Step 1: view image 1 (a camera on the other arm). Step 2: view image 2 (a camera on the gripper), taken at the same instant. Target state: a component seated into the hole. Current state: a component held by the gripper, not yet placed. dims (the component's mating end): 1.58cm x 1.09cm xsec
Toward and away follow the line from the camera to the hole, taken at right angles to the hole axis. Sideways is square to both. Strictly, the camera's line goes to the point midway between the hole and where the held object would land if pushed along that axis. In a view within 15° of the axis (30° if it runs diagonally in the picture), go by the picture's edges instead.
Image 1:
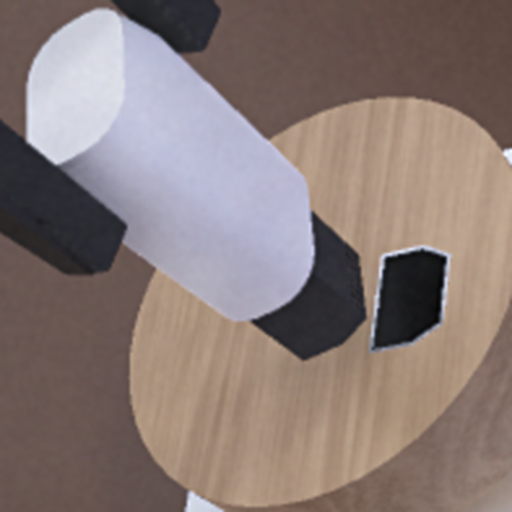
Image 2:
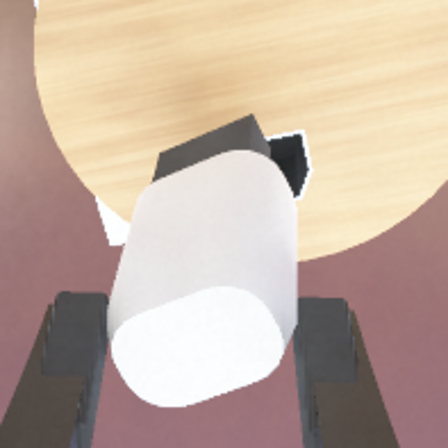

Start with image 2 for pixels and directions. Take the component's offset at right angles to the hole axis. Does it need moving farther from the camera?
Yes.

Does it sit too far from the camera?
No.

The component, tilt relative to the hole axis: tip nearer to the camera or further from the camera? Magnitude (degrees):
0°

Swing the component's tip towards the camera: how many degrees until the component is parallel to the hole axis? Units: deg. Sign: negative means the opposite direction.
0

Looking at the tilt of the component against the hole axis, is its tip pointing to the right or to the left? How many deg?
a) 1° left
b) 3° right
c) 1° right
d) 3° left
b

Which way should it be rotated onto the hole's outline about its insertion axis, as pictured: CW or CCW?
CW

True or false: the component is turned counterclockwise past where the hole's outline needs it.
True
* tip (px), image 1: (331, 301)
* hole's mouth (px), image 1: (410, 296)
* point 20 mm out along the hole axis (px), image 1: (335, 217)
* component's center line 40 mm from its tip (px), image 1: (133, 135)
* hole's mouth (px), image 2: (259, 173)
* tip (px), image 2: (221, 162)
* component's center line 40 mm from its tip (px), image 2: (202, 305)
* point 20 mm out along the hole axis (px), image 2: (263, 232)
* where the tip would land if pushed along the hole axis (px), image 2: (221, 139)
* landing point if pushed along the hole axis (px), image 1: (364, 332)
